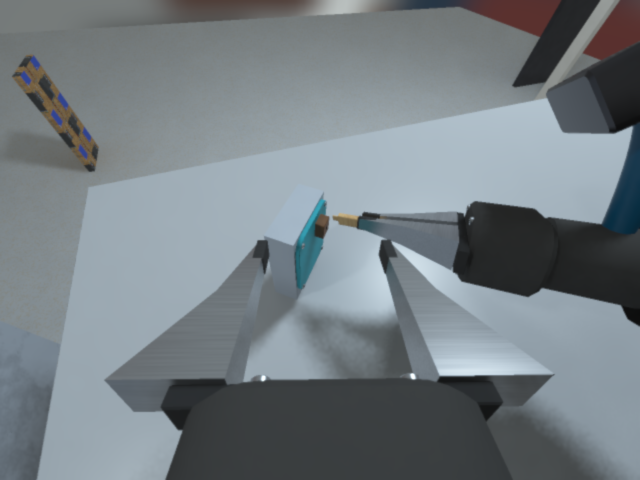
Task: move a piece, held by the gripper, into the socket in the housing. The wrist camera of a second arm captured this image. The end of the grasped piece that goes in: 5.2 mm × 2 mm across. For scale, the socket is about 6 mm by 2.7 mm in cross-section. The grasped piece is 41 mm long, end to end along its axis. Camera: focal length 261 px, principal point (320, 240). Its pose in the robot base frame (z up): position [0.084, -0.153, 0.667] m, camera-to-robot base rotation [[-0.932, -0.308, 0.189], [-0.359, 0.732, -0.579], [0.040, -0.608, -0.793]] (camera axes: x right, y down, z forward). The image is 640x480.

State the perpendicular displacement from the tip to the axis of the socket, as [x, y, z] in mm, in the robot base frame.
[0.0, 9.3, -4.3]
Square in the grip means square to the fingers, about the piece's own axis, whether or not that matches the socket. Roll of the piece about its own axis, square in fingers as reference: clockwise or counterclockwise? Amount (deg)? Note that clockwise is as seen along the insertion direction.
Unclear from this view: somewhere between 17.0° counterclockwise and 91.0° counterclockwise. A closer look or another angle would help.
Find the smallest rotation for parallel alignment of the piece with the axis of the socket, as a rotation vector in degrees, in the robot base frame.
[0, -12, 2]
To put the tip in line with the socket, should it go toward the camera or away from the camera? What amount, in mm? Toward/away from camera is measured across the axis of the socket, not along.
Unclear from this view: somewhere between 8.0 mm toward and 12.0 mm away. A closer look or another angle would help.
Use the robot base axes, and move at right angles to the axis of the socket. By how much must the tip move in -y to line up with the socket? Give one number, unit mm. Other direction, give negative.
-9.3
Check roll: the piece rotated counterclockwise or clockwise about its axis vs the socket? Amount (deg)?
Unclear from this view: probably between 22.0° clockwise and 53.0° counterclockwise. I'd look again from closer, or from another side.
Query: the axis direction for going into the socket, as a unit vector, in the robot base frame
[1.00, 0.00, 0.00]
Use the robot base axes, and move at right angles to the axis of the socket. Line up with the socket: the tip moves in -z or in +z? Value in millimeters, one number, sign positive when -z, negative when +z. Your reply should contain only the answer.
4.3
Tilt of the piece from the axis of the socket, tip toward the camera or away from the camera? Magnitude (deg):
Hard to tell from this view: somewhere between 4.0° toward and 34.0° away. I'd look again from closer, or from another side.
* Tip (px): (333, 217)
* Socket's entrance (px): (326, 227)
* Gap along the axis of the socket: 2.2 mm
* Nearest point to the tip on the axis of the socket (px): (329, 228)
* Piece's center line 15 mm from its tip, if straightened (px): (350, 222)
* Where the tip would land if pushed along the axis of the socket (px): (330, 216)
